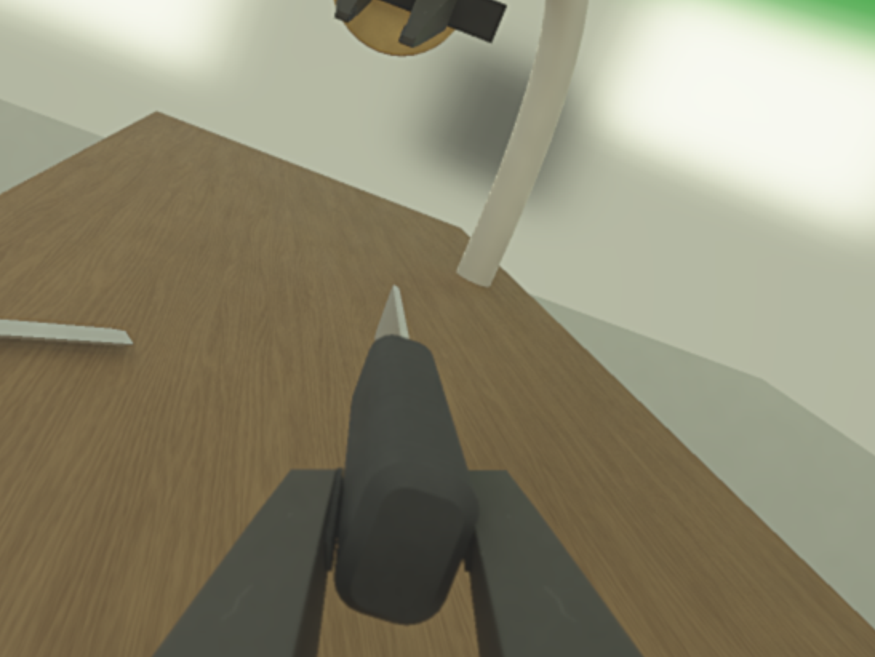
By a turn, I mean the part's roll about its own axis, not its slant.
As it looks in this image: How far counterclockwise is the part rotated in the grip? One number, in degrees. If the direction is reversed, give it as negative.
-19.7

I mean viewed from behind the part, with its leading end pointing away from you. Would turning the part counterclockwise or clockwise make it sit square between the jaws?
Counterclockwise

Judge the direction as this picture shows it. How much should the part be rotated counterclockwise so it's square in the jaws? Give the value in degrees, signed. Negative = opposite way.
19.7

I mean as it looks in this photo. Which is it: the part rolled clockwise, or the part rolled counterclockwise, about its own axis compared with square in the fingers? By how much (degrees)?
Clockwise, 19.7 degrees
